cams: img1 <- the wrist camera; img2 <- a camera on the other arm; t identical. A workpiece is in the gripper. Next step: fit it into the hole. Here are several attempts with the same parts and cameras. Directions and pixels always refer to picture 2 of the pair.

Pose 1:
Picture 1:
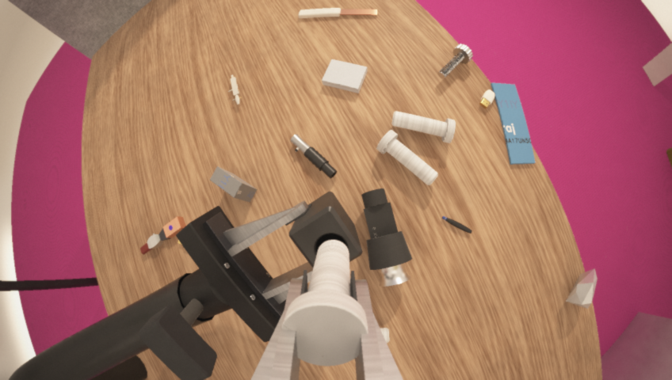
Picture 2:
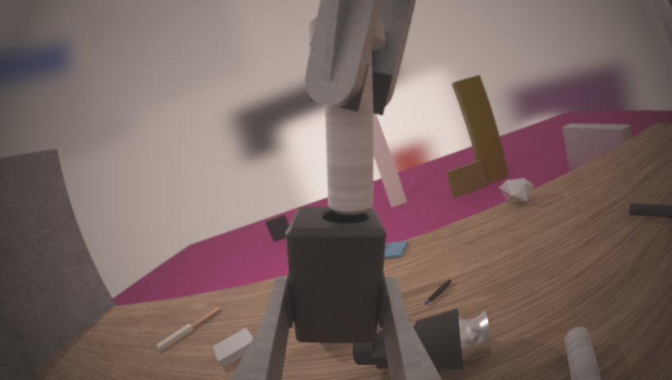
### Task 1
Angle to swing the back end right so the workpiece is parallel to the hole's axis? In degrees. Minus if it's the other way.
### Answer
1

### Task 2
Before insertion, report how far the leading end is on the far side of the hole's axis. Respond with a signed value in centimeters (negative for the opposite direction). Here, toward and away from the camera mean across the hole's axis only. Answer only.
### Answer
0.03

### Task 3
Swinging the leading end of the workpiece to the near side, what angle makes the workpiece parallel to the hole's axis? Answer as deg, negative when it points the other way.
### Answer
2

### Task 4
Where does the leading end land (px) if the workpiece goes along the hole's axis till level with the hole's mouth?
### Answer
[350, 214]

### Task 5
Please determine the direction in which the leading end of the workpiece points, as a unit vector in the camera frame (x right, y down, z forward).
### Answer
[0.03, 0.97, 0.26]

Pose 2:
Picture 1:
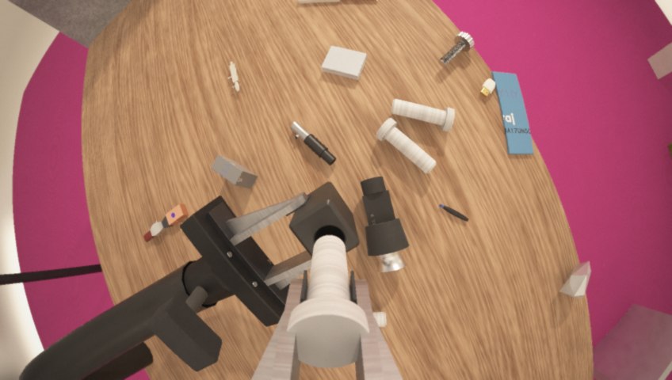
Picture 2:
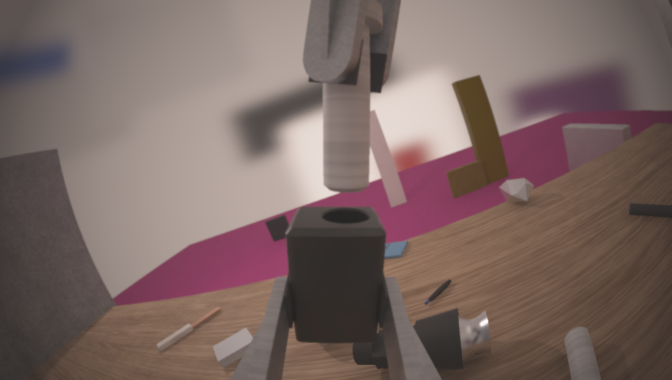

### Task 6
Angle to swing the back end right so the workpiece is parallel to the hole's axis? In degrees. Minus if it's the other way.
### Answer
0

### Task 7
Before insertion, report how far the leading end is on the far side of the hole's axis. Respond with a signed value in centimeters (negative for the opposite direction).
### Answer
0.00

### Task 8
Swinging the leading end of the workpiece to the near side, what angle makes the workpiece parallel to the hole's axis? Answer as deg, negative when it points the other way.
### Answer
0

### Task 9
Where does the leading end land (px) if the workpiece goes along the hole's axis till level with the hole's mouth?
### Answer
[345, 215]

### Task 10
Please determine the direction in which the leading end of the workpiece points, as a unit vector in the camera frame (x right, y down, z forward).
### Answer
[0.00, 0.98, 0.22]
